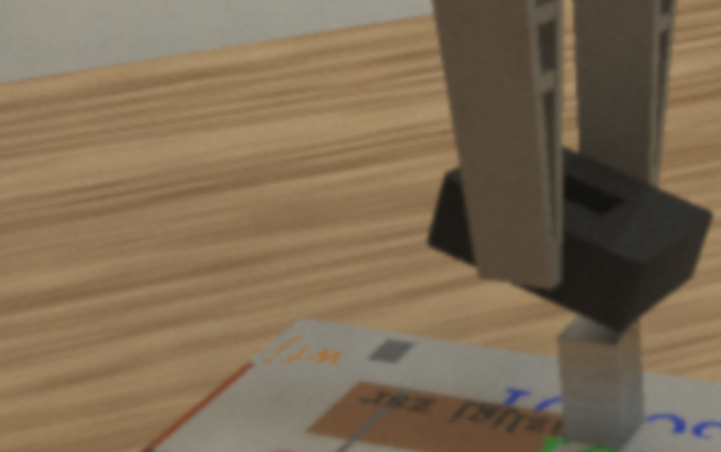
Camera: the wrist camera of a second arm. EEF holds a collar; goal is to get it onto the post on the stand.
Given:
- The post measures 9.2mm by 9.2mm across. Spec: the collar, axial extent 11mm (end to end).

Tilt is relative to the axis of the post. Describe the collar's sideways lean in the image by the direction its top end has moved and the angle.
Right, 20°
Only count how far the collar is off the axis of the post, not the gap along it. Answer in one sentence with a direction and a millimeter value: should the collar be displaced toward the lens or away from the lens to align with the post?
It should be displaced 2 mm toward the lens.
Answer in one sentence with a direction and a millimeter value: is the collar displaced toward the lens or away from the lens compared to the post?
It is displaced 2 mm away from the lens.
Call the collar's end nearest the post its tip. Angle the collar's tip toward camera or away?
away
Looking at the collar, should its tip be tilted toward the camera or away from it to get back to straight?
away
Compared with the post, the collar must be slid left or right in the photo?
Right
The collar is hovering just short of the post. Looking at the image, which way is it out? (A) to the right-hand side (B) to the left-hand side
B
